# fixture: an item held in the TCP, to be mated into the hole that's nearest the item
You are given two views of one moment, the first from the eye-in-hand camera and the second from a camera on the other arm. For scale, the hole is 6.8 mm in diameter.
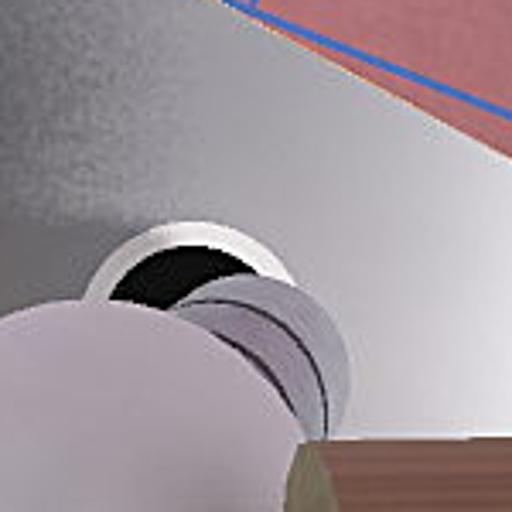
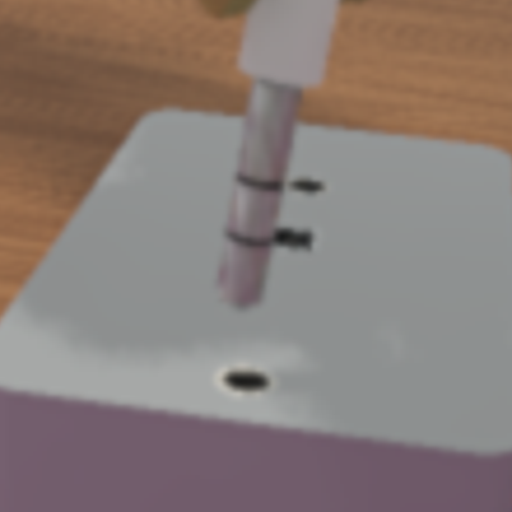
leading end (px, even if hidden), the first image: [253, 373]
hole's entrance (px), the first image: [192, 341]
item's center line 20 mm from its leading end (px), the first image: [162, 471]
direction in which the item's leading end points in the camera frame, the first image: [0.18, 0.14, 0.97]
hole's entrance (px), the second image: [245, 380]
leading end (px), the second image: [237, 302]
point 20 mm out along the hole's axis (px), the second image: [256, 245]
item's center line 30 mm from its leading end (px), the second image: [280, 74]
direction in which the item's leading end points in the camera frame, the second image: [-0.17, 0.86, 0.48]
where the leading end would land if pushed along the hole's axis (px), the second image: [231, 382]
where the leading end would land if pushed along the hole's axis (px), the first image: [250, 344]
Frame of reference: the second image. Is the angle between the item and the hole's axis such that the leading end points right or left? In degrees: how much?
left, 5.9°
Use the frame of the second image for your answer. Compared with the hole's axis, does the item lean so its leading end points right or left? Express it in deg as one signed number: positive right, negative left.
-5.9
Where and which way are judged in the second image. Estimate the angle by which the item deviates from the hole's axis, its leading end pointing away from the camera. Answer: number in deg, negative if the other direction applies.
-4.7
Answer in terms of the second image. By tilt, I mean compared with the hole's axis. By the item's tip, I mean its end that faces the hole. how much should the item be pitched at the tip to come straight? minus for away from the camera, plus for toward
-4.7°
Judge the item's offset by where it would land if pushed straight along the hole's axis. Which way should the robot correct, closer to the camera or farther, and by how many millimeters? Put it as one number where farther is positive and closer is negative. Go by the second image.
+1 mm
